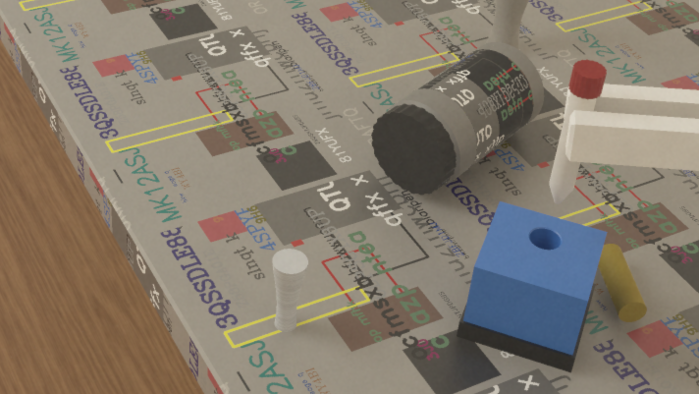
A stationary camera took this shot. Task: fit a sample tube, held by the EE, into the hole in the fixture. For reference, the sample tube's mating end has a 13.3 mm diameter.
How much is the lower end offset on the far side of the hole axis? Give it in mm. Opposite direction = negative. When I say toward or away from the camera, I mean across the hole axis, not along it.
3.3
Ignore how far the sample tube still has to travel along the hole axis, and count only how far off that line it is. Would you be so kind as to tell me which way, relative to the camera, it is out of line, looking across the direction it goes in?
Away from the camera
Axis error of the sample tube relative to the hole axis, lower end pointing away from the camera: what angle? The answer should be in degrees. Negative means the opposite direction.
0
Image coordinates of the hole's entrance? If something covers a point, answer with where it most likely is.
(545, 238)
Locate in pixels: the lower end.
(557, 202)
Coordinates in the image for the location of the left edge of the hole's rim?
(529, 234)
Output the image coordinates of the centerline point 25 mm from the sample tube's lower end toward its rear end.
(566, 166)
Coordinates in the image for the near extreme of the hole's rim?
(542, 248)
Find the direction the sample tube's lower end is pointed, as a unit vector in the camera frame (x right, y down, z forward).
[-0.06, 0.79, 0.61]
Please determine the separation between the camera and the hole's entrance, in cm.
70.0 cm
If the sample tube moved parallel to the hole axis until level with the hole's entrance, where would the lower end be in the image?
(549, 235)
